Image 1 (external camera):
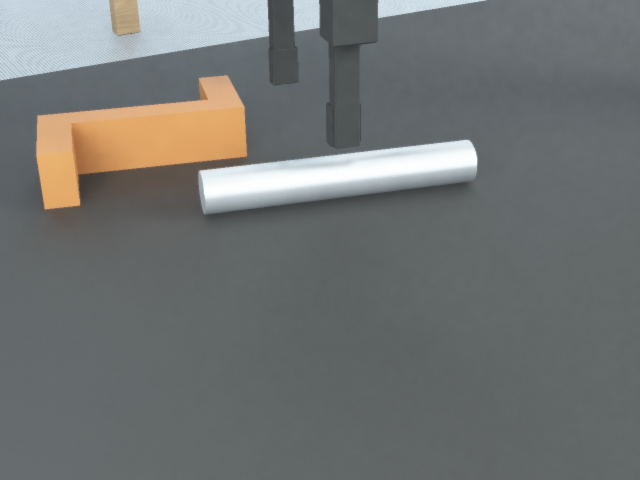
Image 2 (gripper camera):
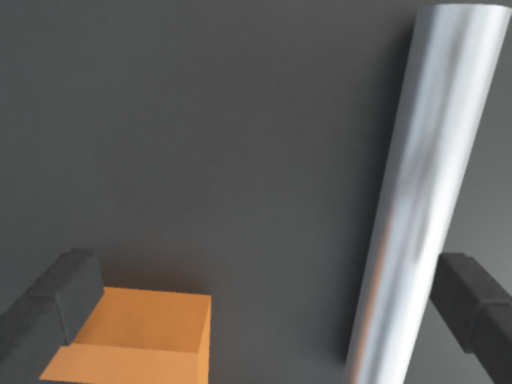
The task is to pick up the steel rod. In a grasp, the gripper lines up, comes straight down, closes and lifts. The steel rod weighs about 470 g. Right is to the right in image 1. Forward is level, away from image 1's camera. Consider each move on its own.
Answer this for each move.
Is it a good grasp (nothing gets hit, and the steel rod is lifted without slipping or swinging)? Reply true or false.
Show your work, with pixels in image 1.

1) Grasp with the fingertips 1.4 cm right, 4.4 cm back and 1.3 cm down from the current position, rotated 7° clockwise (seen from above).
Open fingertips: (318, 128) and (359, 198)
Their height above the table: 1.9 cm
Way in: clear.
The fingers overlap it by 0.4 cm from their tips.
They meet a corner or a slope.
That's too steep for friction to hold.
Answer: false

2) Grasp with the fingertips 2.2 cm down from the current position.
Open fingertips: (287, 118) and (341, 178)
Their height above the table: 1.0 cm
Way in: a finger hits the steel rod at (354, 156).
Answer: false
